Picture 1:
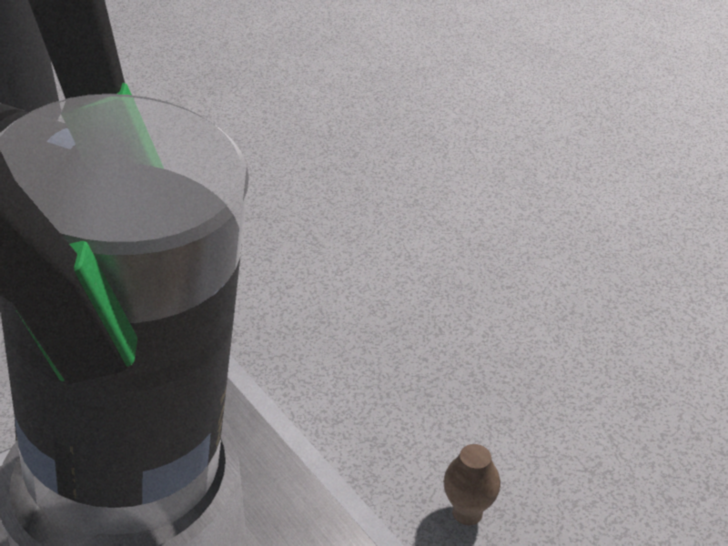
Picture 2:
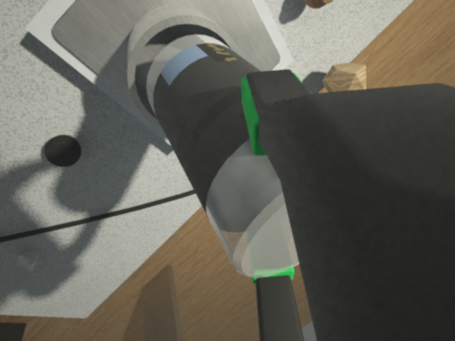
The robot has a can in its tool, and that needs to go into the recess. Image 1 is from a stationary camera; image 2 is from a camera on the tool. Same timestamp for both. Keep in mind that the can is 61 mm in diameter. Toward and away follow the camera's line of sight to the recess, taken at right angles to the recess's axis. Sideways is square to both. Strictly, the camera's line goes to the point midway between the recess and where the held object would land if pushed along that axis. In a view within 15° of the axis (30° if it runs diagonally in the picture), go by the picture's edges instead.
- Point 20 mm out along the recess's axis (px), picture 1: [110, 426]
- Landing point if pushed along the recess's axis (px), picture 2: [192, 82]
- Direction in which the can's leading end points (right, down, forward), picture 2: [-0.44, -0.63, 0.64]
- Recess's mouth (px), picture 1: [119, 468]
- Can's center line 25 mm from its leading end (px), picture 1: [122, 406]
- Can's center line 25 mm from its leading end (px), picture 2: [209, 104]
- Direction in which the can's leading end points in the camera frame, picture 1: [-0.17, 0.72, 0.68]
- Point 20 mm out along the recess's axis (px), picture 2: [196, 94]
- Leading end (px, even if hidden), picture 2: [194, 86]
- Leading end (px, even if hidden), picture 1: [122, 455]

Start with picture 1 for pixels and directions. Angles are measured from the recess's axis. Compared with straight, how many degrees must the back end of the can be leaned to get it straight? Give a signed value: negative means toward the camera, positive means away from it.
+7°

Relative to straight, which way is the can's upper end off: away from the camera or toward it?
Its upper end is off toward the camera.

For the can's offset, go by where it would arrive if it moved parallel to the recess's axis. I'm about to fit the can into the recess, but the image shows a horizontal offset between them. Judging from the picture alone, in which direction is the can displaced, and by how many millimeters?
Right, 1.7 mm.
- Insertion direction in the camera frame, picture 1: [-0.02, 0.78, 0.63]
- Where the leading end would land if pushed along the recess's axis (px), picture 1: [125, 468]
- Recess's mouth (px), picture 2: [189, 82]
